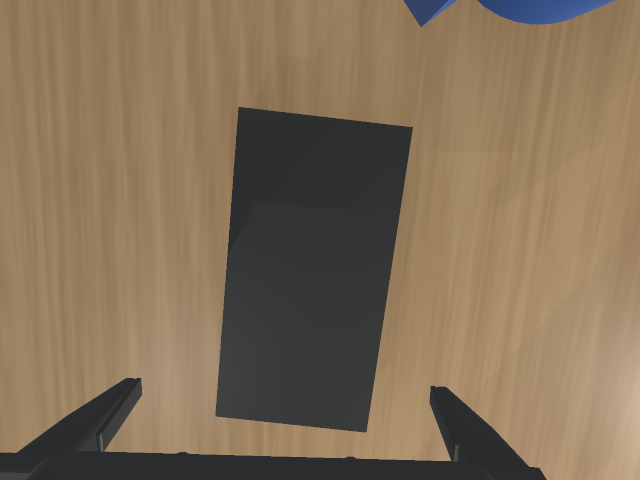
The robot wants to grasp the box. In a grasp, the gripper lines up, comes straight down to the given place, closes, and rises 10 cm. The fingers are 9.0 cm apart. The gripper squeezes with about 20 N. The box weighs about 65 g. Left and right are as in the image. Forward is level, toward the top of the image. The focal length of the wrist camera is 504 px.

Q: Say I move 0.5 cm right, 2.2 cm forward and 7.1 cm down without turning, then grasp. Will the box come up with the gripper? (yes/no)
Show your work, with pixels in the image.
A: Open fingertips: (206, 258) and (411, 264)
Their height above the table: 0.8 cm
Way in: clear.
The fingers overlap it by 2.3 cm from their tips.
Width at the pads: 6.4 cm
Once gripped, the pads press on it about 5° from head-on.
Weight: about 65 g
Center of mass: (308, 270), 0.2 cm horizontally from the middle of where it's gripped
The pads can hold that.
Answer: yes

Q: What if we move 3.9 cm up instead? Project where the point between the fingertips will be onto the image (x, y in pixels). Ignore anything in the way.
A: (273, 475)
